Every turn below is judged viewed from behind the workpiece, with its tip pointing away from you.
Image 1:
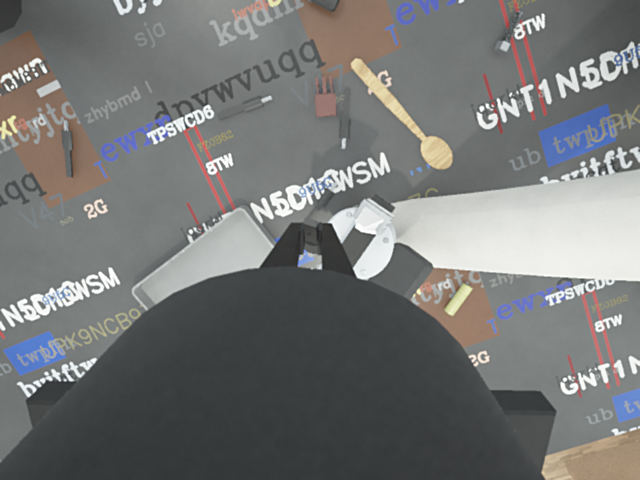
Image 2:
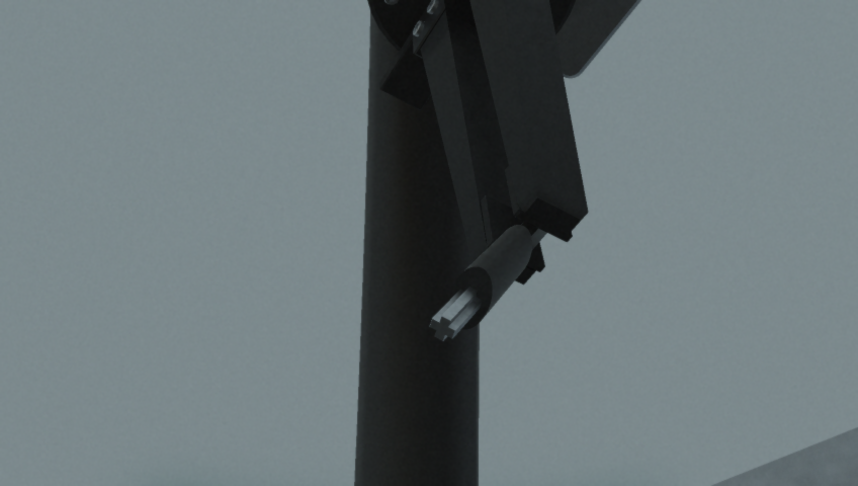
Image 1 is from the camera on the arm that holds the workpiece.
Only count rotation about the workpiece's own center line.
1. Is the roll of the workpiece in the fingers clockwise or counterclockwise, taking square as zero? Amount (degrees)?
clockwise, 17 deg
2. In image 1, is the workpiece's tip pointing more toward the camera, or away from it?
away
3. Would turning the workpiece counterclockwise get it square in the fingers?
yes
